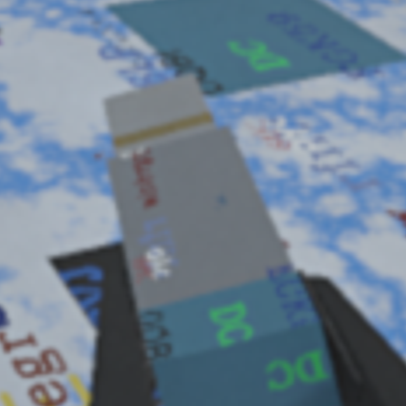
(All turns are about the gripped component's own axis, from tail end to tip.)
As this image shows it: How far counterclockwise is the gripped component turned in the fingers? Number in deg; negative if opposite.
18
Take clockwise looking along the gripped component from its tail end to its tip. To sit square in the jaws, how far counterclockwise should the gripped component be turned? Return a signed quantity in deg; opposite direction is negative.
-18
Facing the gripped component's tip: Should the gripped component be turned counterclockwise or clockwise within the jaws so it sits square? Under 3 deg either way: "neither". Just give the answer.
counterclockwise
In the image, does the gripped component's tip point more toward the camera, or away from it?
away
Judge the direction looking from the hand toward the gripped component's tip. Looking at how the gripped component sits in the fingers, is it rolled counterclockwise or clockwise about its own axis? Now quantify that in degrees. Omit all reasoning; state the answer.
counterclockwise, 18 deg
